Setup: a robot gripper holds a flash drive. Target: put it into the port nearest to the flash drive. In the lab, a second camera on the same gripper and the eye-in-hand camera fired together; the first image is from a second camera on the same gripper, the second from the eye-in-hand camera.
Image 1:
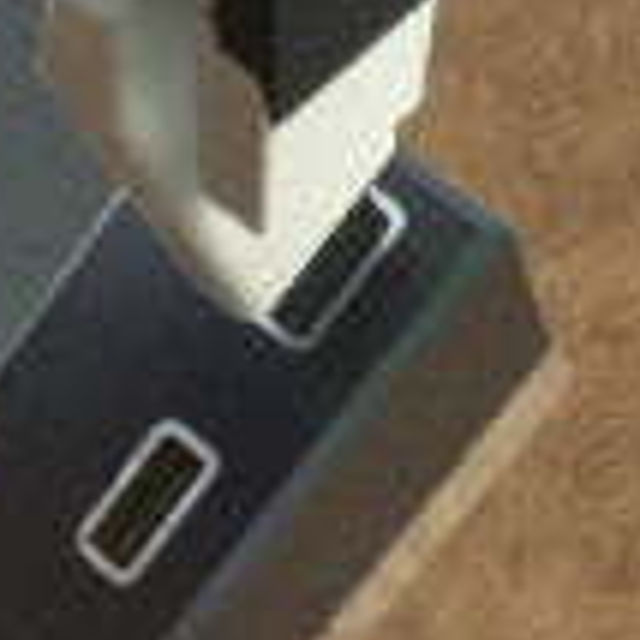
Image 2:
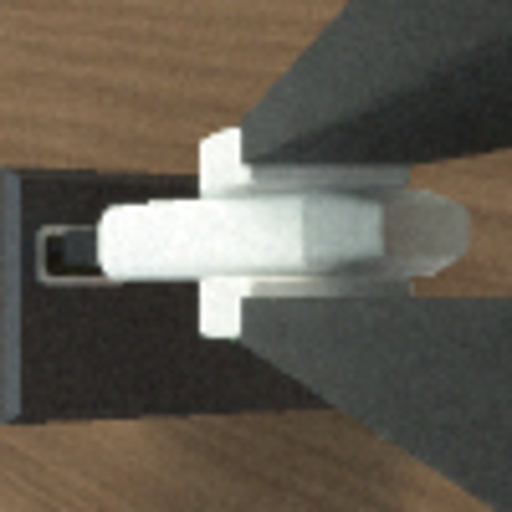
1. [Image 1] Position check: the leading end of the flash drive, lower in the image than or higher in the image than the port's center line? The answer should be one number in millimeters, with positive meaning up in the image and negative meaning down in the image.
-1.2
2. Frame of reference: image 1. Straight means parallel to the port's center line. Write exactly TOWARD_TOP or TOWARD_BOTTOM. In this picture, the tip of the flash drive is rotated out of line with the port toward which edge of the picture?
TOWARD_BOTTOM
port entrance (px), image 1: (325, 264)
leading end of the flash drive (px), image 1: (321, 267)
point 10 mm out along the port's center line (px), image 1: (297, 220)
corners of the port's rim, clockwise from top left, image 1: (349, 186), (394, 219), (301, 341), (259, 307)
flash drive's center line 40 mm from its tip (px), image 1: (188, 16)
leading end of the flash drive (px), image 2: (100, 247)
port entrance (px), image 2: (84, 255)
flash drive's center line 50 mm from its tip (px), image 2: (424, 229)
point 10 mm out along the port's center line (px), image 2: (135, 253)
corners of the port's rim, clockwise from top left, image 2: (44, 234), (123, 235), (123, 275), (44, 275)
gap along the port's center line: 2.3 mm
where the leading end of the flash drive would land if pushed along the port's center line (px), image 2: (89, 248)
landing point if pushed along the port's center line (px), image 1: (327, 277)
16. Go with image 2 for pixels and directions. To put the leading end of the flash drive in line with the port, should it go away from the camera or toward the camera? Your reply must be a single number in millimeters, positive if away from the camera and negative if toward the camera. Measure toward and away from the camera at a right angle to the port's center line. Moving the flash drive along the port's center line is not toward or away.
-0.8
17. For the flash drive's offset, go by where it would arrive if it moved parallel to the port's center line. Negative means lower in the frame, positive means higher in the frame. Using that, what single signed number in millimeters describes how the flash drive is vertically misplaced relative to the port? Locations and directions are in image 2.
+0.9 mm
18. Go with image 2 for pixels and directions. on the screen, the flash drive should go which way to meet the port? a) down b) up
a
